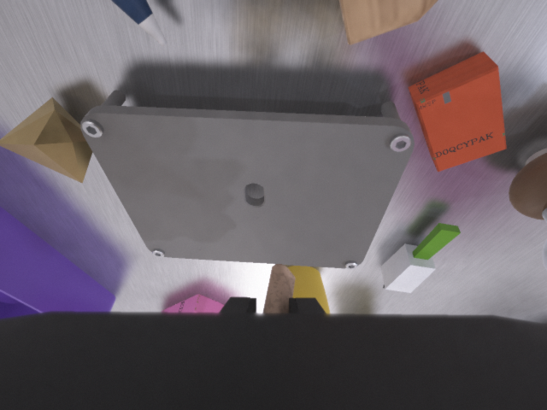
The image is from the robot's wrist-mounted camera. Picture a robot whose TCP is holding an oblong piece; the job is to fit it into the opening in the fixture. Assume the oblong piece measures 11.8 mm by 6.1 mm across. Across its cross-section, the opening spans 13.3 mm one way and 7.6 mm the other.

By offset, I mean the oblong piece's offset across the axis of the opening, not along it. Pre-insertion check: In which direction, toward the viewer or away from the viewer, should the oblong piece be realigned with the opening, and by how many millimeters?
Toward the viewer, 8 mm
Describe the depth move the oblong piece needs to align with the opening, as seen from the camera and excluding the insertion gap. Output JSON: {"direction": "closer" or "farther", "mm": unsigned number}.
{"direction": "closer", "mm": 8}
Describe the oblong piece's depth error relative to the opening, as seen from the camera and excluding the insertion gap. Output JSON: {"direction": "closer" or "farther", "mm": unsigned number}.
{"direction": "farther", "mm": 8}
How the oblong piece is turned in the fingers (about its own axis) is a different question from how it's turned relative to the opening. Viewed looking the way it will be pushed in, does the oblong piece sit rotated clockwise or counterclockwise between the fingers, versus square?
counterclockwise
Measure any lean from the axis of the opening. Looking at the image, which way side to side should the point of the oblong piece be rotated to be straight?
Left
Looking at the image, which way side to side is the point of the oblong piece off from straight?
Right
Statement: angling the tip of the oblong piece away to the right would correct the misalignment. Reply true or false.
false
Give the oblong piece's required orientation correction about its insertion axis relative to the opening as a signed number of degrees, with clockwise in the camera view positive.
27°
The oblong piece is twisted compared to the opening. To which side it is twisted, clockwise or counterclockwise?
Counterclockwise
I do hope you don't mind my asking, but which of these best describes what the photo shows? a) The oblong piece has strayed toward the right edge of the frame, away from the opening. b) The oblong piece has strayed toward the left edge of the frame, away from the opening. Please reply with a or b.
a
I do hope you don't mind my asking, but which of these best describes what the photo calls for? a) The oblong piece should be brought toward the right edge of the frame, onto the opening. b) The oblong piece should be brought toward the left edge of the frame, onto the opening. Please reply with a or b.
b
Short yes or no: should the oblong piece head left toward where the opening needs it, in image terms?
Yes
